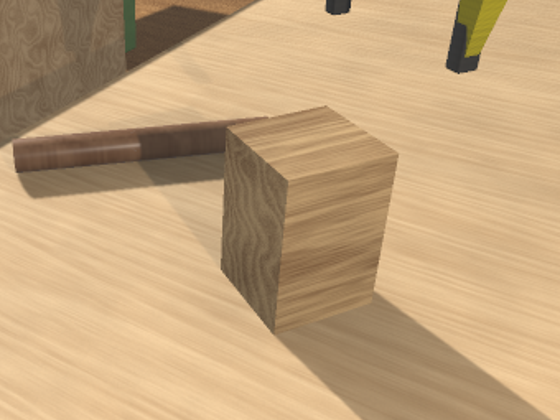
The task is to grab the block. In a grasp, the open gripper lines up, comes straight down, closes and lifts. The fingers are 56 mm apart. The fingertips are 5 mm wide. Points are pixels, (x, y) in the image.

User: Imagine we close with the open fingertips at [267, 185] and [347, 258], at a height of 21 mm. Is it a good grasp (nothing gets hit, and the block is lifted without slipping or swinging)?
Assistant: No.
